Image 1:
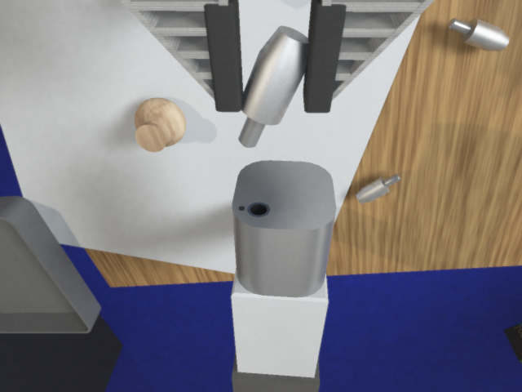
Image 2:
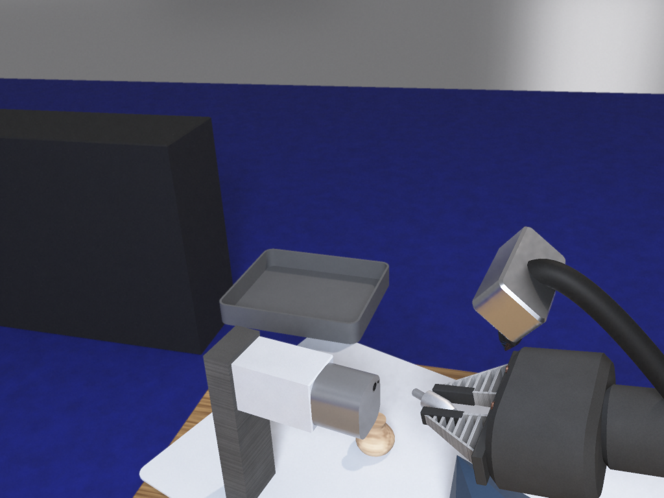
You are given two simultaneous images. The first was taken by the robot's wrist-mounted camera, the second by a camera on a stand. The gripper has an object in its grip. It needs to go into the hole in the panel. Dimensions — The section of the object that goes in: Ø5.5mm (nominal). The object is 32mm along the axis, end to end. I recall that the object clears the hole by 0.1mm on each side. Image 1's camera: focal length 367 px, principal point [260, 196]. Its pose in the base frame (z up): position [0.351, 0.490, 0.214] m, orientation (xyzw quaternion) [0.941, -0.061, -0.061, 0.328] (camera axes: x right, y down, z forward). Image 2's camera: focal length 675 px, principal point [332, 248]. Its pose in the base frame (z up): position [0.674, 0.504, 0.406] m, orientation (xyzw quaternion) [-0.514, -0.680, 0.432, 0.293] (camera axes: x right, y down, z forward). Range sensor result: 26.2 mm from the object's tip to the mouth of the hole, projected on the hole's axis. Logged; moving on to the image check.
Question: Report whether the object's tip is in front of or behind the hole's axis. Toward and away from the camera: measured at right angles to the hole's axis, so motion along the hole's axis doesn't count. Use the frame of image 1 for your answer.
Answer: In front

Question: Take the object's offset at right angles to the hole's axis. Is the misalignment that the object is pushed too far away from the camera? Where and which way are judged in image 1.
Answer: No

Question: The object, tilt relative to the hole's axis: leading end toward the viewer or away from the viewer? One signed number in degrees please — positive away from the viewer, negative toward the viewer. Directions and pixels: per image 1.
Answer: 4

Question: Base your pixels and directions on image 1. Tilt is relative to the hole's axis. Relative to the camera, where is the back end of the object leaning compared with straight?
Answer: Toward the camera

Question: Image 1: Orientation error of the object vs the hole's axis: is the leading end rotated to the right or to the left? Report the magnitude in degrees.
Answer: Left, 22°
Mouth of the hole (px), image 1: [258, 209]
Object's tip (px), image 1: [246, 143]
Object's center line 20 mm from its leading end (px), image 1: [273, 81]
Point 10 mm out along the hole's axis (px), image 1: [258, 185]
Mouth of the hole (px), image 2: [374, 386]
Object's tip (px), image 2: [413, 391]
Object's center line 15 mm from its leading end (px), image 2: [431, 401]
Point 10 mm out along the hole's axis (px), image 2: [388, 390]
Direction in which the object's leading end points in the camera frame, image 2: [-0.67, -0.29, 0.69]
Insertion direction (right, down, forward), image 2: [-0.90, -0.16, 0.41]
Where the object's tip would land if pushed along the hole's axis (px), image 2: [376, 381]
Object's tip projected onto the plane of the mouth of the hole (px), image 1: [248, 212]
